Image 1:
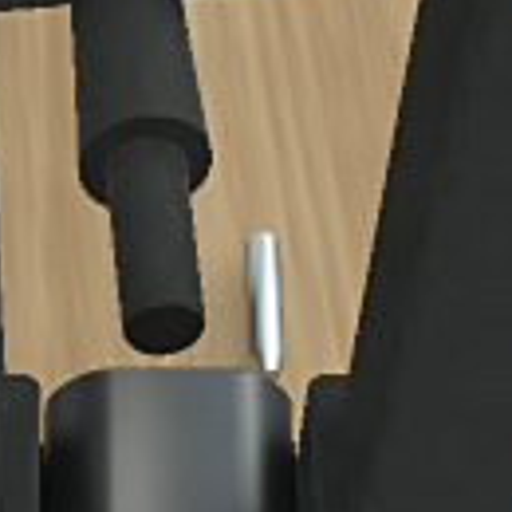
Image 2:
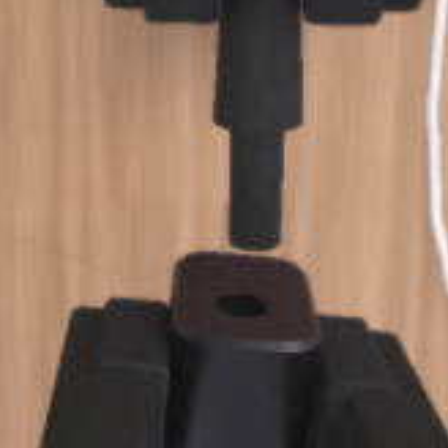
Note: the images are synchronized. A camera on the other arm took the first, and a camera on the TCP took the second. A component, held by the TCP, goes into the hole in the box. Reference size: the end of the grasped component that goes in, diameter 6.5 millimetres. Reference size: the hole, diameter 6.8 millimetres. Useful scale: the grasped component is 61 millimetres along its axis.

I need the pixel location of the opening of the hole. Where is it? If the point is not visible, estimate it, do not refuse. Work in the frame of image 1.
(156, 441)
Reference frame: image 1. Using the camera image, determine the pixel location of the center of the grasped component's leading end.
(164, 330)
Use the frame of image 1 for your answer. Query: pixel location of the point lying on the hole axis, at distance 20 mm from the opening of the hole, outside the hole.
(154, 223)
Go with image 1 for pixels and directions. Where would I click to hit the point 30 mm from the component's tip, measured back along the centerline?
(128, 22)
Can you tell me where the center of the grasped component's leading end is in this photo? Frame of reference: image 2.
(254, 241)
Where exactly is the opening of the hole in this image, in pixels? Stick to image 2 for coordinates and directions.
(240, 304)
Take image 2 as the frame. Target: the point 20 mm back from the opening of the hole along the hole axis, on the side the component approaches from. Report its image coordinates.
(258, 153)
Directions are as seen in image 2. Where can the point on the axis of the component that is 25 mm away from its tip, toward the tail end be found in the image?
(260, 41)
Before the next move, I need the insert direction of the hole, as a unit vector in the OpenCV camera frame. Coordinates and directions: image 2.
[-0.09, 0.94, 0.32]
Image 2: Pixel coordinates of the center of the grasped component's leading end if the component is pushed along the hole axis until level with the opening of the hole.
(246, 309)
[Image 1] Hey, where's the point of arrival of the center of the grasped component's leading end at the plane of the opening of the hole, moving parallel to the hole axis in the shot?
(165, 432)
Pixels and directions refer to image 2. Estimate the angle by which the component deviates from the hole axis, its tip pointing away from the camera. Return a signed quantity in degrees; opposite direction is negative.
1
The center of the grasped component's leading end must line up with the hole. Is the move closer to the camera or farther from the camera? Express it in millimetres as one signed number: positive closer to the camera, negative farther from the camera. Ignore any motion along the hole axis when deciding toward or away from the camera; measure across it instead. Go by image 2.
-1.1
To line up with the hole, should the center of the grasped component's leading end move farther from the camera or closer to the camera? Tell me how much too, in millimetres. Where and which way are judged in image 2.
farther, 1.1 mm
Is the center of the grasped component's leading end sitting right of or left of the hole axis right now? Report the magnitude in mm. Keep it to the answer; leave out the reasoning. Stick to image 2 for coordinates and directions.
right, 0.8 mm
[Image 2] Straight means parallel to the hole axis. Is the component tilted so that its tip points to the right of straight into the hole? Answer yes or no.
yes
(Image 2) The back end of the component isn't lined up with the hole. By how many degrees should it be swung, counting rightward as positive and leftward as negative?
+5°
